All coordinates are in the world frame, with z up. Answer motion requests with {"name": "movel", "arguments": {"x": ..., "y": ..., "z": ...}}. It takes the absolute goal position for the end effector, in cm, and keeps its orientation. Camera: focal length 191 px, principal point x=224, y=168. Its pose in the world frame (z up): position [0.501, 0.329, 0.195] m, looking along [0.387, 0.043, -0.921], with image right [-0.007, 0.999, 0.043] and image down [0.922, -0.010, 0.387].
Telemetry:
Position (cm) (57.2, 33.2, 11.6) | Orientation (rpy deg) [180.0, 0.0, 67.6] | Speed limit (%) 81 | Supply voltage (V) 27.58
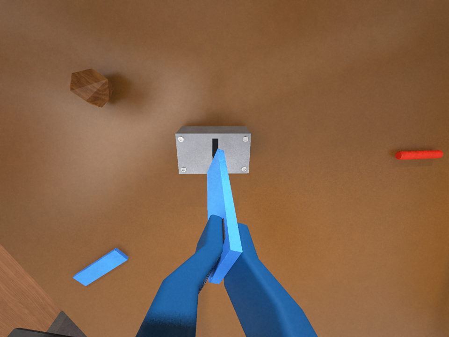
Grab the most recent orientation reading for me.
[180.0, 0.0, 67.6]
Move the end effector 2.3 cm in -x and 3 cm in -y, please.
{"name": "movel", "arguments": {"x": 54.9, "y": 30.2, "z": 11.6}}
